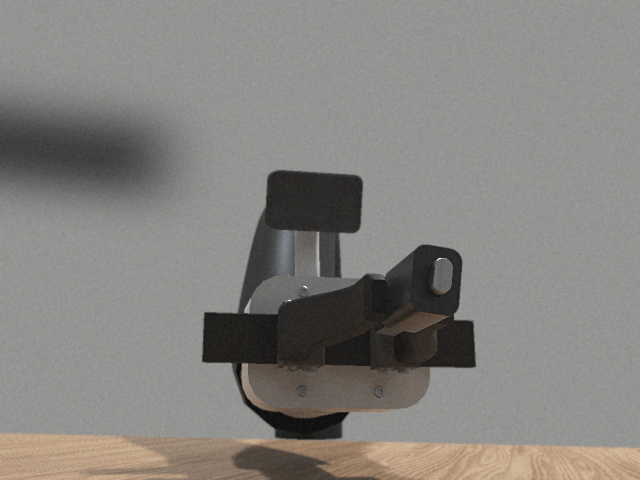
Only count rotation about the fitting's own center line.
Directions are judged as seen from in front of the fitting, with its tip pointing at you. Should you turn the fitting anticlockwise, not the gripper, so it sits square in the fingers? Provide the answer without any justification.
Yes
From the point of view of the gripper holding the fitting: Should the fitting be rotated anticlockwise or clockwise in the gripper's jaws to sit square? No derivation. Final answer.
Clockwise
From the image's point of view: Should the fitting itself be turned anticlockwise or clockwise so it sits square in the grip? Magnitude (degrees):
Anticlockwise, 7 degrees
